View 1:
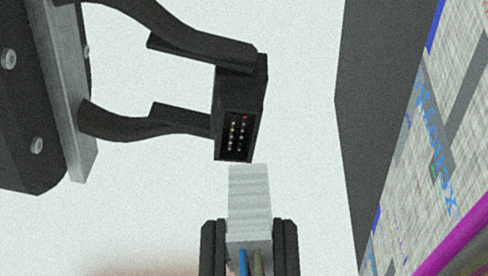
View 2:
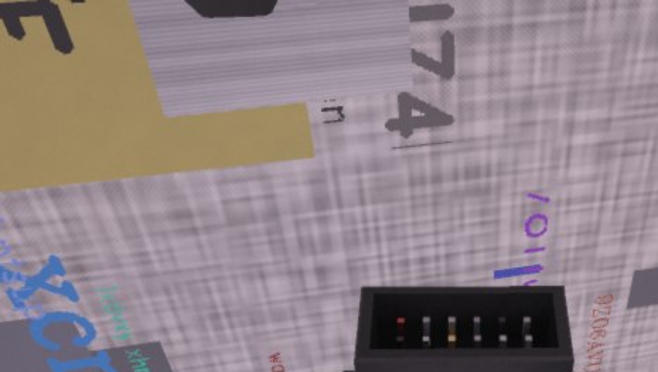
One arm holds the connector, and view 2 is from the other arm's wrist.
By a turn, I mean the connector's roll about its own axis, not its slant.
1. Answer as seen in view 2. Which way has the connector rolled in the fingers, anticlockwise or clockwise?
anticlockwise
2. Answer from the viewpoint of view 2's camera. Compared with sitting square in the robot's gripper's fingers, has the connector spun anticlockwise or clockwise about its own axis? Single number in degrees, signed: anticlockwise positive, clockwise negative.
5
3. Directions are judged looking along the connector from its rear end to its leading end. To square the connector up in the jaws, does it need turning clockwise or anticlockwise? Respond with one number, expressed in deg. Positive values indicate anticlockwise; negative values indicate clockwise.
-5
